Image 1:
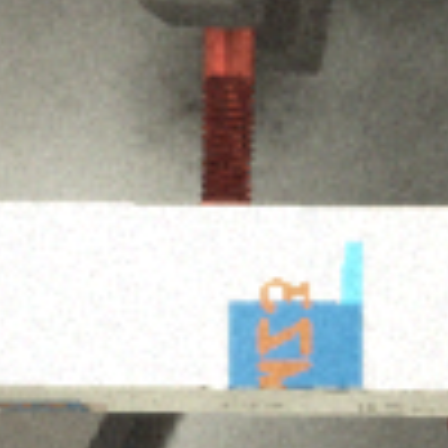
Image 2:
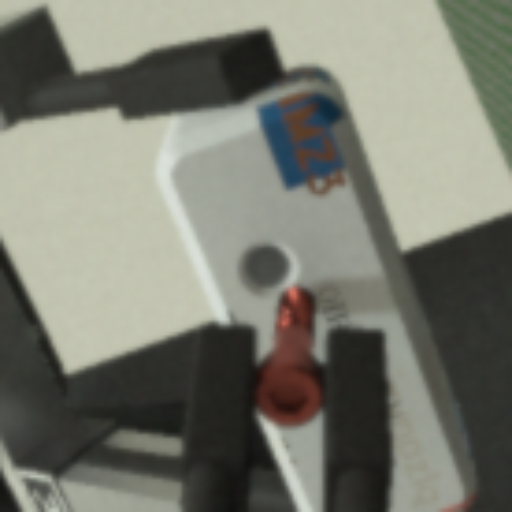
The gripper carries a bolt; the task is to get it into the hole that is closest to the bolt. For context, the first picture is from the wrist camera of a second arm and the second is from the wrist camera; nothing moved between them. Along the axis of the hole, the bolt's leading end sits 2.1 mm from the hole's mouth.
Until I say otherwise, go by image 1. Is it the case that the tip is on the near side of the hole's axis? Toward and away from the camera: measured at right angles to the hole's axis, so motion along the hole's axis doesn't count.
No

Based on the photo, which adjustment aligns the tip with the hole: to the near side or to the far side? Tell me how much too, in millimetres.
2 mm to the near side

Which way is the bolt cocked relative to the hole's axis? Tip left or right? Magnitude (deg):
0 degrees
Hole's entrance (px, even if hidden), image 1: (171, 221)
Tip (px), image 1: (226, 208)
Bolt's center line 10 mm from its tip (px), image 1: (228, 120)
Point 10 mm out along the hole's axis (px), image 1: (173, 133)
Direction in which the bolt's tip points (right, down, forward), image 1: [-0.02, 0.99, -0.10]
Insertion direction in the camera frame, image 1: [-0.01, 0.99, -0.13]
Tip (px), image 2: (297, 303)
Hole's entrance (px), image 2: (267, 269)
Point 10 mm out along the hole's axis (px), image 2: (265, 294)
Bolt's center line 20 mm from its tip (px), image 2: (292, 361)
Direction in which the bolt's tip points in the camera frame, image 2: [0.03, -0.44, 0.90]
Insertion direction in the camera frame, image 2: [0.00, -0.42, 0.91]
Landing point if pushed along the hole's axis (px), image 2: (297, 298)
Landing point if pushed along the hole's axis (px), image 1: (225, 227)
